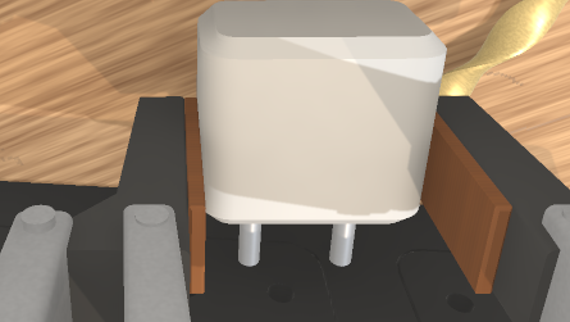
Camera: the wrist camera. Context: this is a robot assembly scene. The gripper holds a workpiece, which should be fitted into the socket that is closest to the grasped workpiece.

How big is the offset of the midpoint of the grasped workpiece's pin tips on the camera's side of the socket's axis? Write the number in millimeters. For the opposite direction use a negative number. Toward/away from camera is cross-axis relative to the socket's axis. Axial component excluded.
-11.2
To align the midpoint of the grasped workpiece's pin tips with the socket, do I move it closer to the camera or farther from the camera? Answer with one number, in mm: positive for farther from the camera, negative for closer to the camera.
-11.2
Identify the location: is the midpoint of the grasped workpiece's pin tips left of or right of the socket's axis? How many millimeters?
Right, 11.0 mm
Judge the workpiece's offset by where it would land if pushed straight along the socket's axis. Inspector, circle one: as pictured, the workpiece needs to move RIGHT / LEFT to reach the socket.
Left
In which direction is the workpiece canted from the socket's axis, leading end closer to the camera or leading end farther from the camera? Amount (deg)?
Closer, 3°
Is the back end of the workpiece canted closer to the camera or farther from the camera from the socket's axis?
Farther
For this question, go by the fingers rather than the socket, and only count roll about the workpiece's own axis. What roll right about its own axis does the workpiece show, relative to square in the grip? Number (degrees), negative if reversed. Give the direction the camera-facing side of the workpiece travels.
0
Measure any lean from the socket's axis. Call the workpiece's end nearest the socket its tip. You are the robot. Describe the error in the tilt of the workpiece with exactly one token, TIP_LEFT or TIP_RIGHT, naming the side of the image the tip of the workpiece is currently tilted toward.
TIP_RIGHT
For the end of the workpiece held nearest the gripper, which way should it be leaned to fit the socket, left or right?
right
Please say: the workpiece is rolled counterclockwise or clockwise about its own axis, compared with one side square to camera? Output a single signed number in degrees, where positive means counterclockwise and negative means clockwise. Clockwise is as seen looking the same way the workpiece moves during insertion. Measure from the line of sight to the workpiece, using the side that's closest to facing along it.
12
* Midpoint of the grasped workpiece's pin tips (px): [294, 261]
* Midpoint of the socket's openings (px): [233, 290]
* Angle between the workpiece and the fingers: 90°
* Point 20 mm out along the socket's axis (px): [245, 209]
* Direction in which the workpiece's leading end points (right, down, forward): [0.01, 0.90, 0.43]
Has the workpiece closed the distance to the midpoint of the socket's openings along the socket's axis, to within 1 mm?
Yes
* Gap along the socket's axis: 1.0 mm
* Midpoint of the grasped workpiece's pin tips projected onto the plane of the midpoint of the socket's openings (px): [293, 264]
